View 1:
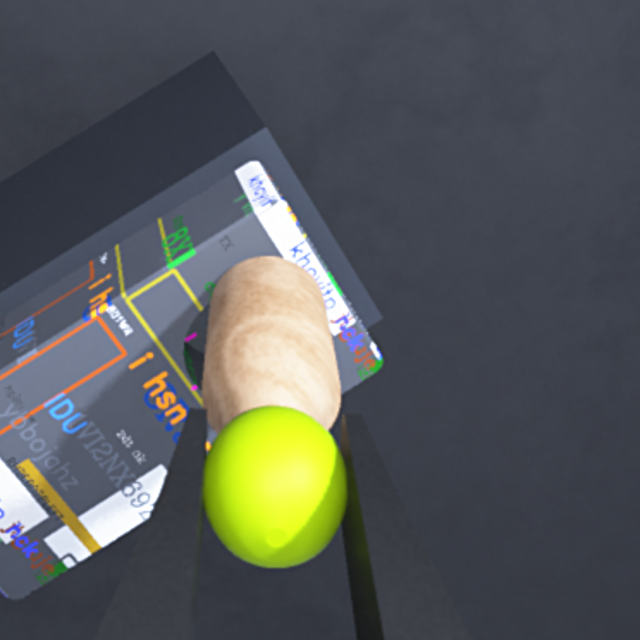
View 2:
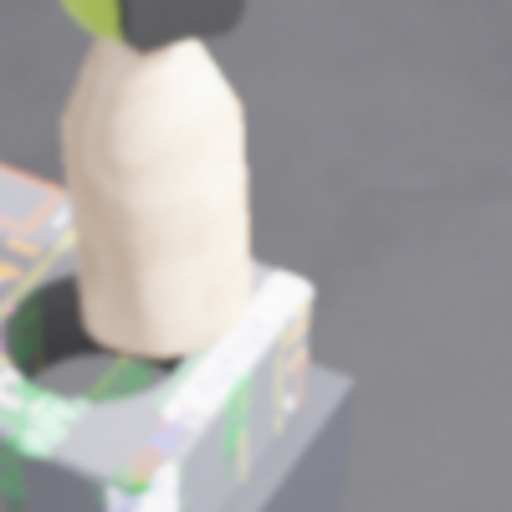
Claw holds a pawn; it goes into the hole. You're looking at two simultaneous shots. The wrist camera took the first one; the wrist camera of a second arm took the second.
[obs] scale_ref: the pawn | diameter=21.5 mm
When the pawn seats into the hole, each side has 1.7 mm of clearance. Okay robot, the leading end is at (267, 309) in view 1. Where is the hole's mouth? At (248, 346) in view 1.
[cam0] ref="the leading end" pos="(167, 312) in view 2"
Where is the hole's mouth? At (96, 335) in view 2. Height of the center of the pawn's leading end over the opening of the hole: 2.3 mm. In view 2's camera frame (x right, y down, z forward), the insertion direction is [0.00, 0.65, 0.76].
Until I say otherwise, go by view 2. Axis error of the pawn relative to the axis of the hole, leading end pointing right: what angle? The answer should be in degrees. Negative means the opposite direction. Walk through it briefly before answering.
Leading end at (167, 312)
30 mm back along its center line: (147, 97)
If it were straight, that would be at (163, 124)
The difference has a component of 13.4 px left
At about 8.47 px/mm, that's 13.4 / 8.47 = 1.6 mm
Its tail end leans asin(1.6 / 30) = 3° that way, so its leading end points right
=> 3

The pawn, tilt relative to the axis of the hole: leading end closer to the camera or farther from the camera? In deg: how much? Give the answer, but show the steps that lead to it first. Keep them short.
If it were straight, the pawn would be seen about 47° from end-on
It's seen about 59° from end-on
Its tail end leans 59 - 47 = 12° farther from the camera, so its leading end points closer to the camera
=> Closer, 12°

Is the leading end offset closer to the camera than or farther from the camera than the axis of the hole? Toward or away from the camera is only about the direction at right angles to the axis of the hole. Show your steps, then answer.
View 2: leading end at (167, 312), hole at (96, 335)
View 1: leading end at (267, 309), hole at (248, 346)
Let g be the gap along the axis, d the offset away from view 2's camera, and s the offset to the right in view 2
s ≈ 9.2 mm
In view 2 it looks 2.3 mm out along the axis: 0.72 g + 0.69 d - 0.02 s = 2.3
In view 1 it looks -4.8 mm out along the axis: 0.57 g - 0.58 d - 0.59 s = -4.8
Solving: g = 2.3 mm, d = 1.2 mm
=> Farther
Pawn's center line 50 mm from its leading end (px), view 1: (275, 498)
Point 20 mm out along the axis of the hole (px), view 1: (272, 413)
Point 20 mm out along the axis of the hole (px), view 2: (89, 215)
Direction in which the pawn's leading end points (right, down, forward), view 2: [0.06, 0.79, 0.61]
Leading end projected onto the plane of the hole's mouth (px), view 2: (167, 325)
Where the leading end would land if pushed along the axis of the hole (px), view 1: (264, 303)

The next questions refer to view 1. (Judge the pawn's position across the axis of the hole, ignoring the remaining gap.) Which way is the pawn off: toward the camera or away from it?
Toward the camera, 7.3 mm.

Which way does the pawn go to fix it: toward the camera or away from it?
Away from the camera, 7.3 mm.
